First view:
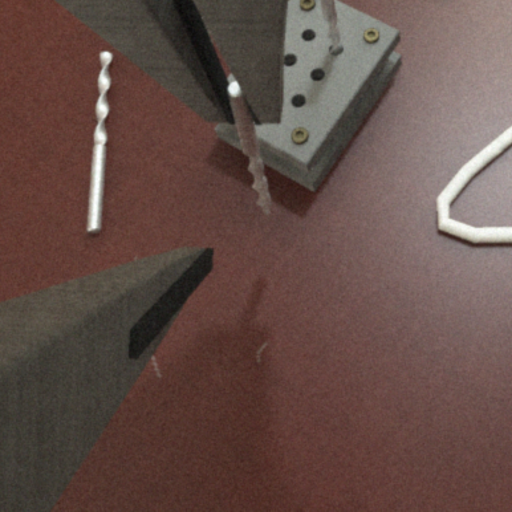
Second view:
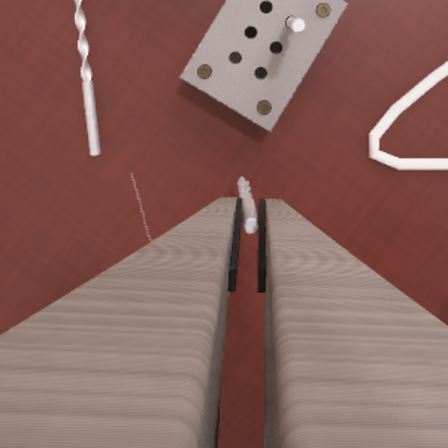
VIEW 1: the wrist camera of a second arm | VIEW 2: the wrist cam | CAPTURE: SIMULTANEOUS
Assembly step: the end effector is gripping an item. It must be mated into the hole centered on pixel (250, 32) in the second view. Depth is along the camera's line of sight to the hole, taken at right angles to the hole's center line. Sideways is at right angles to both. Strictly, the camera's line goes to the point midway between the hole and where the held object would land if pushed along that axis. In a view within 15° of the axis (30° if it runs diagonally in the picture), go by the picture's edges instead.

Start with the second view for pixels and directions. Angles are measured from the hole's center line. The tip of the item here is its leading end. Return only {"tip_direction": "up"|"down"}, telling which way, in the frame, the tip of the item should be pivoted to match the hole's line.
{"tip_direction": "up"}

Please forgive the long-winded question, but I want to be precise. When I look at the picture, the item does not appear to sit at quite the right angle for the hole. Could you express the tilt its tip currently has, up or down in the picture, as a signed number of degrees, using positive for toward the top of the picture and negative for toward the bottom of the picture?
-4°

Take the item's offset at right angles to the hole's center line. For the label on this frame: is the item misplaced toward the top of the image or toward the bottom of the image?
Bottom

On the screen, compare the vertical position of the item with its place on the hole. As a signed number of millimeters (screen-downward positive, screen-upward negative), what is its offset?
+42.8 mm

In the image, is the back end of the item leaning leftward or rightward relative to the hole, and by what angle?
Rightward, 3°

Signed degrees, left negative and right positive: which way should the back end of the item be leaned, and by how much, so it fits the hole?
-3°

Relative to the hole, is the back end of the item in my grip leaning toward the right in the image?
Yes

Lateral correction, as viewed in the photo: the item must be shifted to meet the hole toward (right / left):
Right

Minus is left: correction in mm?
2.1 mm
